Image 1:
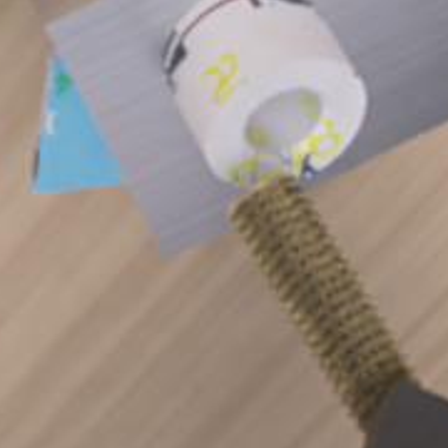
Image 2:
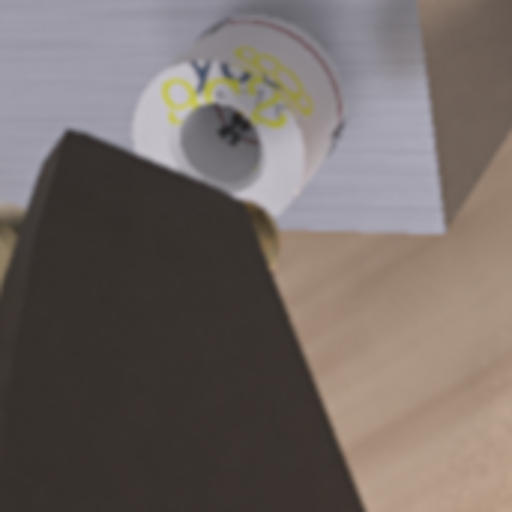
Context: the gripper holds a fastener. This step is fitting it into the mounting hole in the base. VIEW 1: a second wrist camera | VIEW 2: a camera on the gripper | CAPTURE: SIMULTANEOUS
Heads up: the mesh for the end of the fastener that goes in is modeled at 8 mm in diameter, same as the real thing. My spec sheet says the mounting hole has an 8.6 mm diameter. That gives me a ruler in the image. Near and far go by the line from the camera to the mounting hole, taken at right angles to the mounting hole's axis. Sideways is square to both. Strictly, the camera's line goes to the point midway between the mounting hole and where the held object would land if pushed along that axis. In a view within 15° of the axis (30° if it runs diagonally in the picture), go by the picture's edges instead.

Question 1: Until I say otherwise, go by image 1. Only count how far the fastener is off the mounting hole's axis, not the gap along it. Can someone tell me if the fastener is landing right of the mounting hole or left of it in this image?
It's landing left of it.

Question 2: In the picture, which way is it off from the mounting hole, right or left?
left

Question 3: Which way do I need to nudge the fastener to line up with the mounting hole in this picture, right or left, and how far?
Right, 6 mm

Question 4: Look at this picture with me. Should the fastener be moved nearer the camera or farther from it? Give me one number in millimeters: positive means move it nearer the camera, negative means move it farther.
-5 mm

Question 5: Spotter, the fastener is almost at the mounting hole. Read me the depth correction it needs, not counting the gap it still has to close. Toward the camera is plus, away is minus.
-5 mm

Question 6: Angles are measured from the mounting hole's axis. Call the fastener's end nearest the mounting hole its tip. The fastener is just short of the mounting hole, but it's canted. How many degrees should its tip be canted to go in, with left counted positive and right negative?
-2.3°

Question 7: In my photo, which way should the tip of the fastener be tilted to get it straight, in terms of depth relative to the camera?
Away from the camera

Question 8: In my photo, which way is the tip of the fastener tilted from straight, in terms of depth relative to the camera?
Toward the camera
